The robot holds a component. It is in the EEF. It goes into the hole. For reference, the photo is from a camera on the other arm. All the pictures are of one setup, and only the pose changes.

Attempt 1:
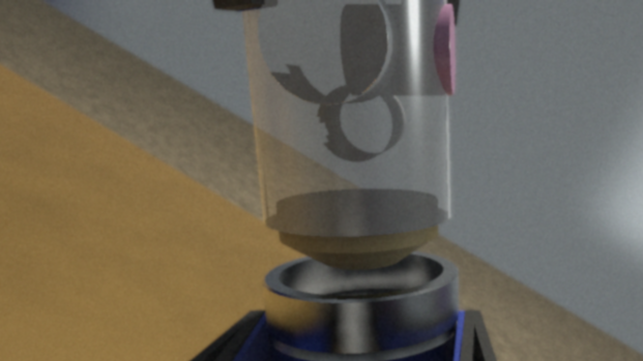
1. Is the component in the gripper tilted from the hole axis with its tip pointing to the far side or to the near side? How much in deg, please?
0 degrees

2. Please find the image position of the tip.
[362, 259]

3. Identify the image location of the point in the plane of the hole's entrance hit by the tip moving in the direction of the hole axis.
[363, 270]

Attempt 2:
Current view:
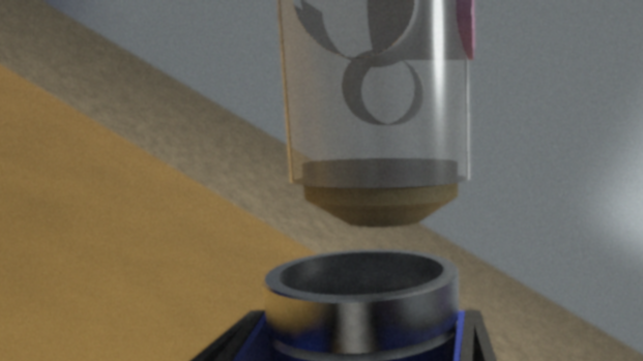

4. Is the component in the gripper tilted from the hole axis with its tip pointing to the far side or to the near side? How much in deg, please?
2 degrees to the near side

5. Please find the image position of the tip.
[383, 221]

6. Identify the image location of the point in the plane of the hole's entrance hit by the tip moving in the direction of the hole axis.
[385, 263]

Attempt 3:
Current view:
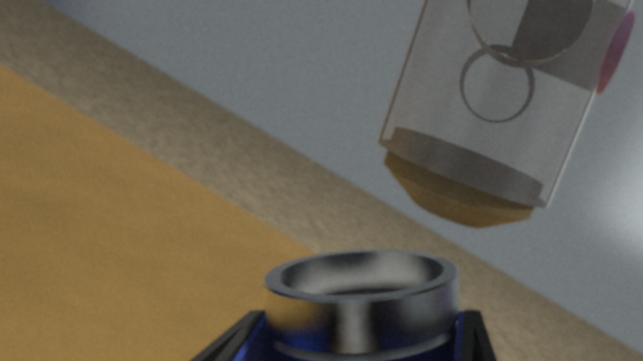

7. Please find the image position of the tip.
[449, 213]

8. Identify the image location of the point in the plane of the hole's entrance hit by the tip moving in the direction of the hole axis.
[450, 268]

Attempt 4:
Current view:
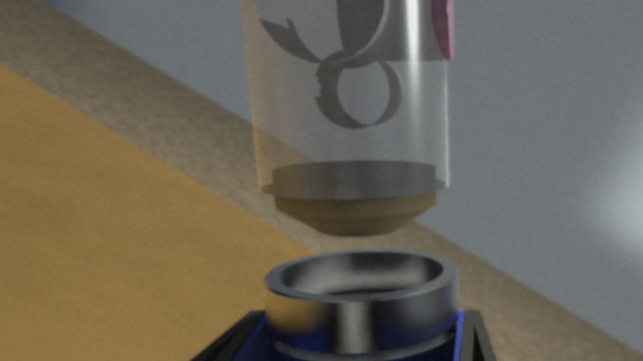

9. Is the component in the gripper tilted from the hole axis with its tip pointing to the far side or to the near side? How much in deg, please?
0 degrees

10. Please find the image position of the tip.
[359, 229]

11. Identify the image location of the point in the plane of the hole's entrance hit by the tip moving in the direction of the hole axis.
[361, 270]

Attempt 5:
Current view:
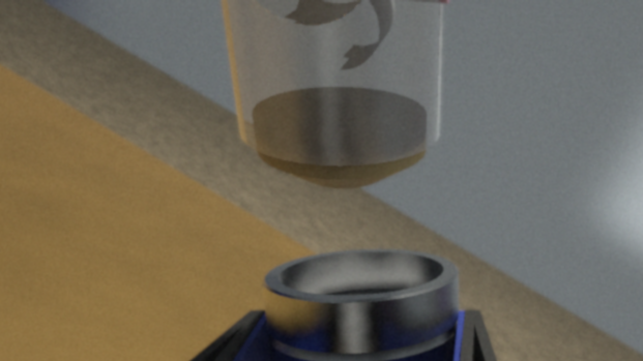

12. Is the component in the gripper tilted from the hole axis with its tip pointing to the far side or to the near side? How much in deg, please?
16 degrees to the far side

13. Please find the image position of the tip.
[345, 172]

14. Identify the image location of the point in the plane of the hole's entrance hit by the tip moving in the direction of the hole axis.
[351, 271]
